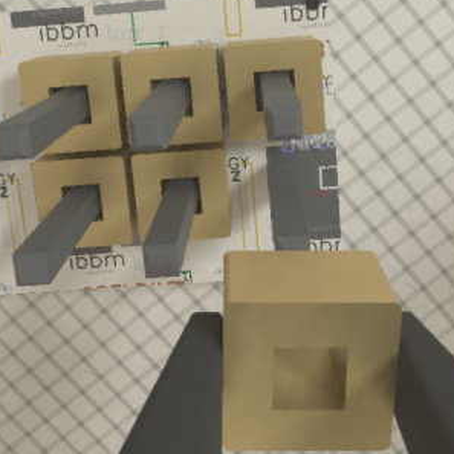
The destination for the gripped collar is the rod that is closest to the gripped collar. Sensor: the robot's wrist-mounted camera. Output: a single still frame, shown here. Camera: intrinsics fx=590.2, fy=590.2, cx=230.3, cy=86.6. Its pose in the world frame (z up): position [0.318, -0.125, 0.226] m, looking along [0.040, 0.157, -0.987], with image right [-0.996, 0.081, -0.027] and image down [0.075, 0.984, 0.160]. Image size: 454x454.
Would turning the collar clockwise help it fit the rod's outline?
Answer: No.

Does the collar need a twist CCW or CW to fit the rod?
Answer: It needs a 5.0° twist CCW.

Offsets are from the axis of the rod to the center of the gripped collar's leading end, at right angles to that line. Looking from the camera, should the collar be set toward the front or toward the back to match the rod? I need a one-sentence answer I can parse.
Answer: It should be set toward the front.

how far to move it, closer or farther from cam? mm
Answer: closer, 1.7 mm

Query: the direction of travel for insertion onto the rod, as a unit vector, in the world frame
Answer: [0.00, 0.00, -1.00]

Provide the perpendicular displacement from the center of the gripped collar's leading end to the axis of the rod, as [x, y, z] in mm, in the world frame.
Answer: [-1.3, -1.8, 0.0]

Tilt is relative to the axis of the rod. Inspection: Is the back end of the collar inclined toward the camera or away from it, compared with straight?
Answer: The back end is inclined 4.8° away from the camera.

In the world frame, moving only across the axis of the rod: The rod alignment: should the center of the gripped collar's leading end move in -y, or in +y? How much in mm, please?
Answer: -y, 1.8 mm

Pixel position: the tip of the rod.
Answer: (293,256)

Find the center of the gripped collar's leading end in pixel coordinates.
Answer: (297,317)

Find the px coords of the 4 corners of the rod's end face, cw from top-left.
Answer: (282,246), (303,245), (304,265), (283,266)

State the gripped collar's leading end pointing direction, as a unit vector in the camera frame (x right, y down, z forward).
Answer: [-0.01, -0.24, 0.97]

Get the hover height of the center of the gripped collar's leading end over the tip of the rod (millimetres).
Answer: 25.5 mm

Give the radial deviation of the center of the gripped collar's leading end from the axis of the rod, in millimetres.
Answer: 2.2 mm
